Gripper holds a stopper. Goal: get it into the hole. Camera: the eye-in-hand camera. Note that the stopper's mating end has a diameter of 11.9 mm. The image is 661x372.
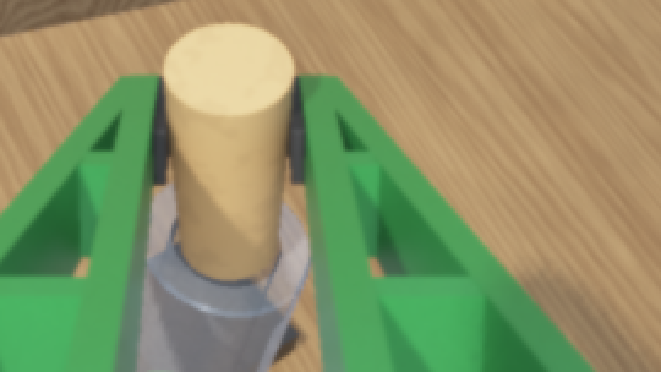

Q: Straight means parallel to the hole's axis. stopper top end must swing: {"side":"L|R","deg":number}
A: {"side":"R","deg":12.3}
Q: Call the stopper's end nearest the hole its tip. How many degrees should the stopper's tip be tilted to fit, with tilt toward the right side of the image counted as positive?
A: -12.3°
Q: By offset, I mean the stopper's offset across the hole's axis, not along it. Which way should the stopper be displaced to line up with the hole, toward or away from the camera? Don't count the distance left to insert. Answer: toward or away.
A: away
